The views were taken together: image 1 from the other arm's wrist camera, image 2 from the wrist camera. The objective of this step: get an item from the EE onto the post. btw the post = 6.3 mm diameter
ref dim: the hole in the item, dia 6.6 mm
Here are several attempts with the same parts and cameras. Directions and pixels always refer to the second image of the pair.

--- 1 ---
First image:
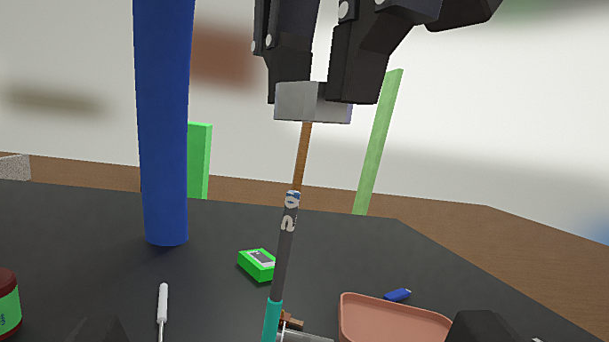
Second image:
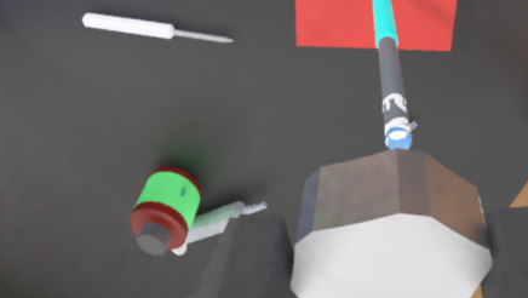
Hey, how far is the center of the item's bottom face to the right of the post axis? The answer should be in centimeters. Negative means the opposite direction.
-0.36

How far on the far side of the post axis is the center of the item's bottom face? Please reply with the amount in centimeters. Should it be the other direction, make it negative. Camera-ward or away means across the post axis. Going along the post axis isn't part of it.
-0.65
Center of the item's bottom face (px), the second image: [387, 215]
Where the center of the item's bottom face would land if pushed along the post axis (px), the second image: [381, 122]
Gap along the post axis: 3.01 cm

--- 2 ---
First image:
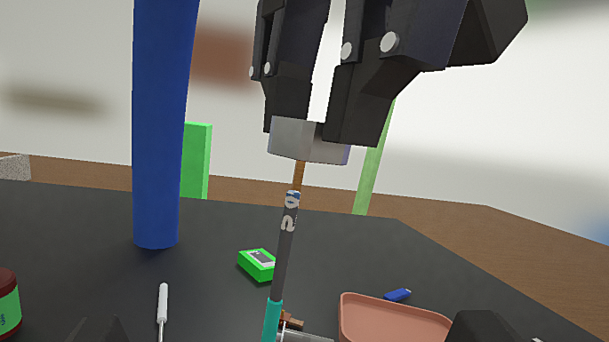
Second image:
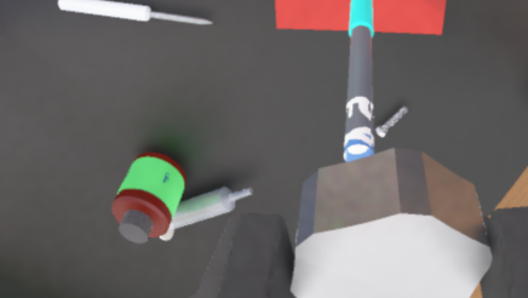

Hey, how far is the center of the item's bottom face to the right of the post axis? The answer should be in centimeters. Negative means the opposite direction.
0.52

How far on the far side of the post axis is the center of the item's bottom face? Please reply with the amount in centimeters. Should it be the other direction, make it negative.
-0.01
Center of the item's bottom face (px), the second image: [385, 215]
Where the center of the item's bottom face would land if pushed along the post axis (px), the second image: [383, 157]
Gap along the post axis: 1.60 cm

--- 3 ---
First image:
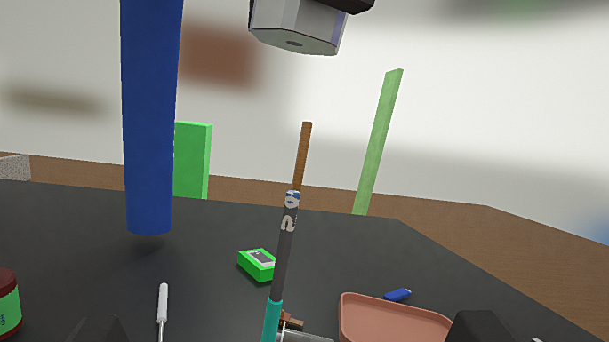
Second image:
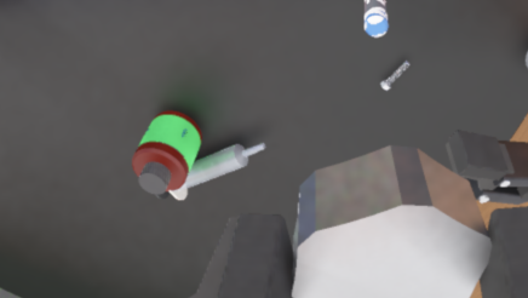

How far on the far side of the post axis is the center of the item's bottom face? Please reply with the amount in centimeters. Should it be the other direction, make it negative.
1.10
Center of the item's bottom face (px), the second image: [382, 217]
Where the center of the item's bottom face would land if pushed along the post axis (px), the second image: [376, 62]
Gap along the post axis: 5.61 cm

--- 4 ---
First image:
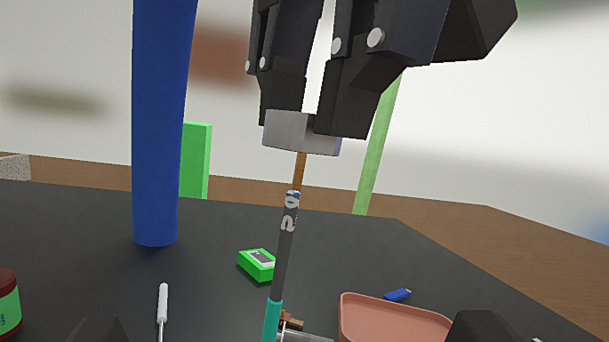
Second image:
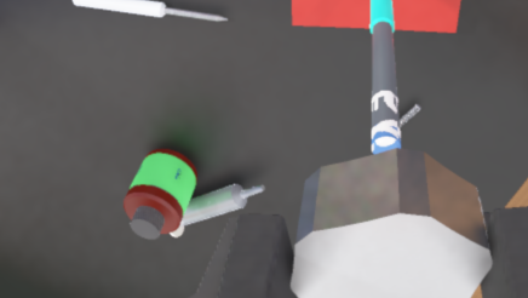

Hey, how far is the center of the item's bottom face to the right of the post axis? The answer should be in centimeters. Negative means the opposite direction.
0.00

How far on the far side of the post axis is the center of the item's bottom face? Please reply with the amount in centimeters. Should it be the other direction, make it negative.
0.00
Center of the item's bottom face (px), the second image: [387, 215]
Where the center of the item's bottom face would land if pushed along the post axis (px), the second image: [386, 150]
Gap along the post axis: 1.83 cm

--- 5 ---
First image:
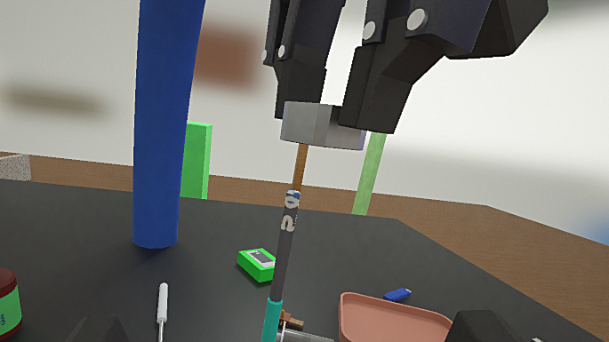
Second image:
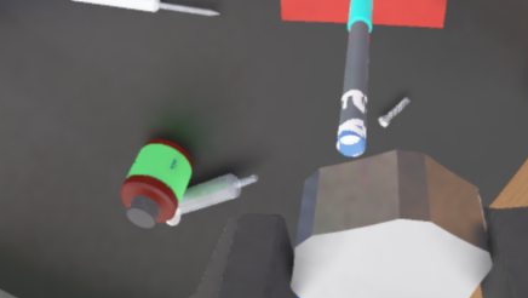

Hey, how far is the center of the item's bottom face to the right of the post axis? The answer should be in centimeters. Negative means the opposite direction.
0.79

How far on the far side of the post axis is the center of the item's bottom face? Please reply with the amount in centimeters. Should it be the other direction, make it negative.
-0.39
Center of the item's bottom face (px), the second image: [387, 214]
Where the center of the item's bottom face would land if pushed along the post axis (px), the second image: [387, 136]
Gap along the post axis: 2.19 cm
